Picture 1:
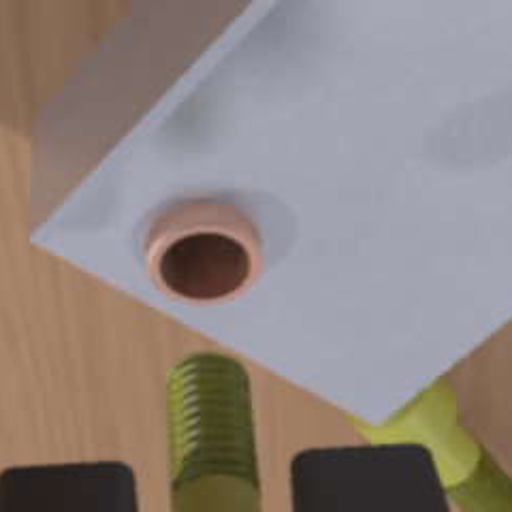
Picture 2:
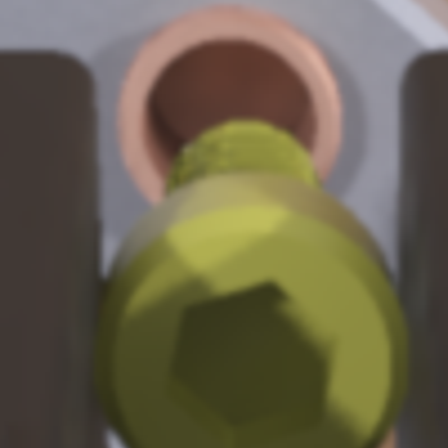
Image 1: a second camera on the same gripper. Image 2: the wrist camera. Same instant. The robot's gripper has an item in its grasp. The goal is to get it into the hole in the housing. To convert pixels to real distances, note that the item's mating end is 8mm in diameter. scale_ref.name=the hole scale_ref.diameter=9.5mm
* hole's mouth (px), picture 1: (205, 266)
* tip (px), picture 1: (207, 378)
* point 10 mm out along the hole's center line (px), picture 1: (211, 338)
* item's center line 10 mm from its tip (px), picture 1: (213, 465)
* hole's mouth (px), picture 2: (229, 125)
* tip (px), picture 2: (244, 201)
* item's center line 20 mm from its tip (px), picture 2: (248, 295)
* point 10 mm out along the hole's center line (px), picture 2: (228, 159)
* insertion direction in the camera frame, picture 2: [-0.05, -0.27, 0.96]
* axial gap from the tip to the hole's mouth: 15.9 mm
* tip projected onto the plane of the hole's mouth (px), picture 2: (244, 142)
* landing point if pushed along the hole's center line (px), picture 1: (197, 260)

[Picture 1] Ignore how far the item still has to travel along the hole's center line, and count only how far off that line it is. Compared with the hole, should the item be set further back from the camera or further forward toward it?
Further back

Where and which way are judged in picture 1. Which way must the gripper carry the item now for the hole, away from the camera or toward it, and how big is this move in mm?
Away from the camera, 1.0 mm.

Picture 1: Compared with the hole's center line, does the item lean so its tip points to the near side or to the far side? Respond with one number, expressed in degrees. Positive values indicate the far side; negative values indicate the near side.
0

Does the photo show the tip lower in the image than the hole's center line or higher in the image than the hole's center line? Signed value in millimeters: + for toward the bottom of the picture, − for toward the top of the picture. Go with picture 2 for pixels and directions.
1.0
